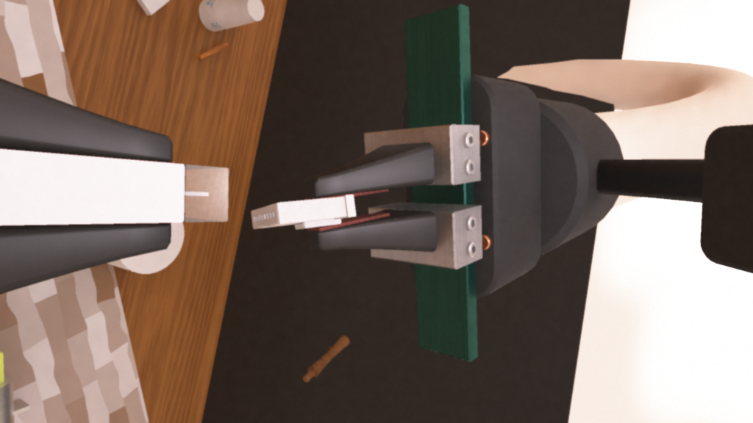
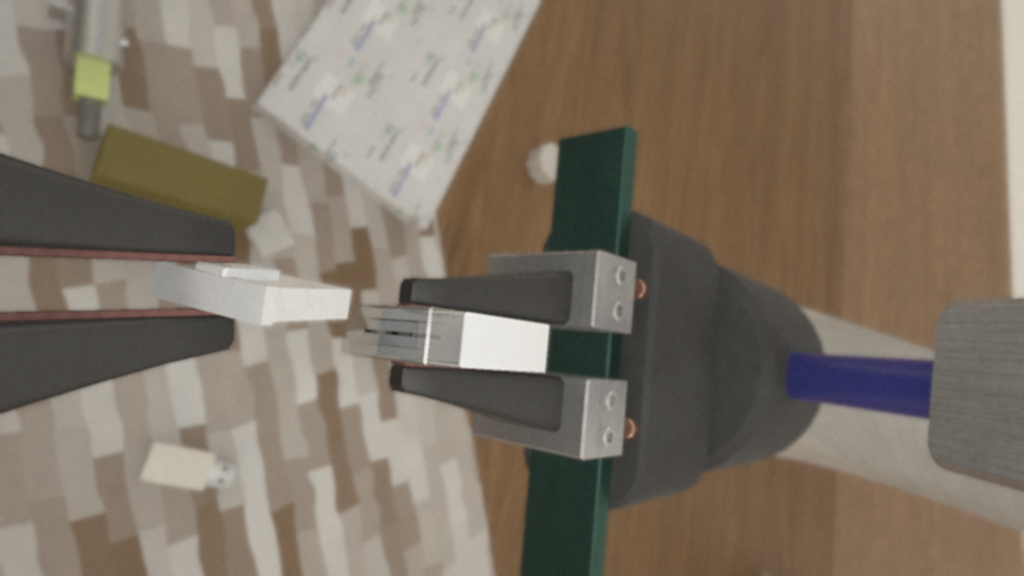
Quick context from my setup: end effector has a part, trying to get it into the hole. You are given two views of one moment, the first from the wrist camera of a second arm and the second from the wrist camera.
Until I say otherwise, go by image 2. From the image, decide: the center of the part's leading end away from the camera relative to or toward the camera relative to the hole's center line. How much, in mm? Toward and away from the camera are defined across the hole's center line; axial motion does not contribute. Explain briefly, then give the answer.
Image 2: leading end at (302, 293), hole at (382, 331)
Image 1: leading end at (263, 217), hole at (196, 193)
Let g be the gap along the axis, d the offset away from image 2's camera, and s the offset downward in image 2
s ≈ -4.8 mm
In image 2 it looks 13.0 mm out along the axis: 0.79 g + 0.61 d + 0.02 s = 13.0
In image 1 it looks 14.3 mm out along the axis: 0.89 g - 0.46 d - 0.02 s = 14.3
Solving: g = 16.2 mm, d = 0.5 mm
Final answer: Away, 0.5 mm
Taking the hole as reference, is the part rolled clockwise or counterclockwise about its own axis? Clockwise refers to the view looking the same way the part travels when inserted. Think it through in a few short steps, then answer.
Across its leading end, its midline runs from (300, 307) to (305, 279)
Matched to the hole, that would run from (302, 307) to (303, 279)
So it's rolled about 8° clockwise
Final answer: Clockwise
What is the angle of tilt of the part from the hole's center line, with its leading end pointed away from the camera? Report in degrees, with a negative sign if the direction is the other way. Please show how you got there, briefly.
If it were straight, the part would be seen about 60° from end-on
It's seen about 42° from end-on
Its back end leans 60 - 42 = 18° toward the camera, so its leading end points away from the camera
Final answer: 18
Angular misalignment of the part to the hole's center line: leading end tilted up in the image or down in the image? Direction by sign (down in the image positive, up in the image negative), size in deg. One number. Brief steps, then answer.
Leading end at (302, 293)
10 mm back along its center line: (254, 292)
If it were straight, that would be at (241, 284)
The difference has a component of 6.9 px down in the image
At about 6.87 px/mm, that's 6.9 / 6.87 = 1.0 mm
Its back end leans asin(1.0 / 10) = 6° that way, so its leading end points up in the image
Final answer: -6
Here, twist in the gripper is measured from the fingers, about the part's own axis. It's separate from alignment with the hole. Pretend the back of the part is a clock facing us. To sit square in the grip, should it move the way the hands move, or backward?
It should move backward, 10°.
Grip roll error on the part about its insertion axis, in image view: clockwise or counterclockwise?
clockwise
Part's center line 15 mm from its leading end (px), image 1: (323, 210)
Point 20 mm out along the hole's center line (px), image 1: (278, 196)
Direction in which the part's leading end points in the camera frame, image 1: [-0.85, 0.10, -0.52]
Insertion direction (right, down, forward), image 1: [-0.65, 0.00, -0.76]
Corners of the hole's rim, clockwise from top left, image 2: (351, 316), (419, 320), (416, 349), (348, 341)
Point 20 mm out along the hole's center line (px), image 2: (277, 320)
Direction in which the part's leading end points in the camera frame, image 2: [0.40, 0.01, 0.92]
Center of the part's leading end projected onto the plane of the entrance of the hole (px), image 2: (384, 305)
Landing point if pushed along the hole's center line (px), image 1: (195, 217)
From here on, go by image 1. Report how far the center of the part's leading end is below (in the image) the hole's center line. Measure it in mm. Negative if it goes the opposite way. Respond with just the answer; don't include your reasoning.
4.8
